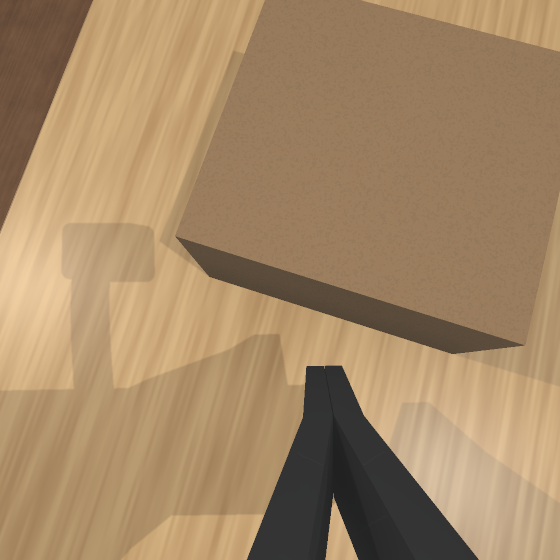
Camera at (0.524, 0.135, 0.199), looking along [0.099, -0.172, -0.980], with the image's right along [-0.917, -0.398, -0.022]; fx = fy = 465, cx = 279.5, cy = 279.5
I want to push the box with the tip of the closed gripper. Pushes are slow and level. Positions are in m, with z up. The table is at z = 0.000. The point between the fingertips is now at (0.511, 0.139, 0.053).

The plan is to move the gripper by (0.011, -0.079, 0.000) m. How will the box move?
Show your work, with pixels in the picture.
The push goes from (324, 401) to (382, 164).
In the picture, it goes mostly up.
The center of mass is at (371, 183). Projected to the push's height, it's at (382, 157).
The push's line passes through the center of mass.
Pushing up, through the center of mass, slides it with almost no turn.
Answer: It slides along with almost no turn.
